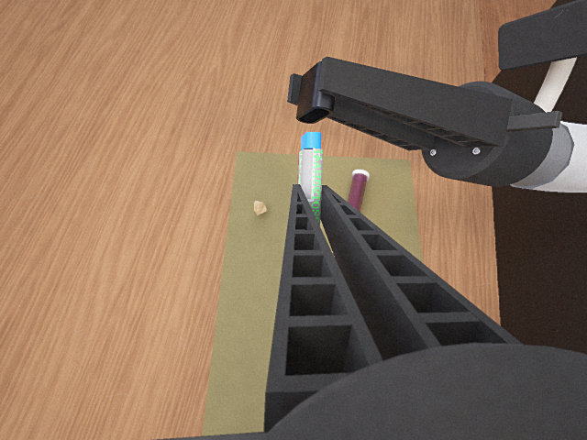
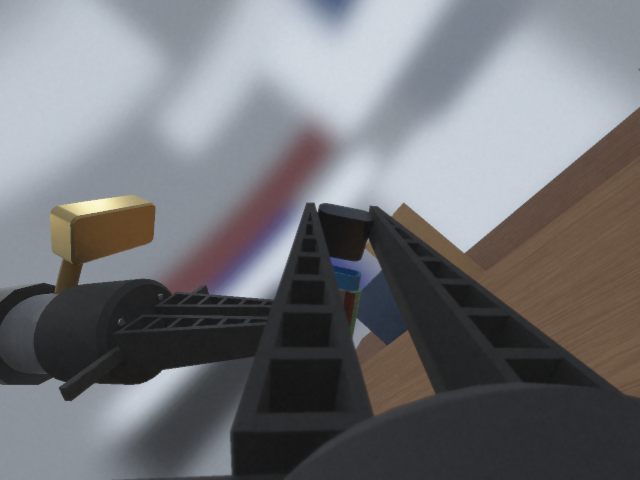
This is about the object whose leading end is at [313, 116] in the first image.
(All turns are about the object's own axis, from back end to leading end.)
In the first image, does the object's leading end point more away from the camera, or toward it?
toward
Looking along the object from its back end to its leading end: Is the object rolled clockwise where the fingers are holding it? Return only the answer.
yes
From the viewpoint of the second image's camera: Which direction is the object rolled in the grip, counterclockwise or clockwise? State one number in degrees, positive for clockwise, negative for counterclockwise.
5.4
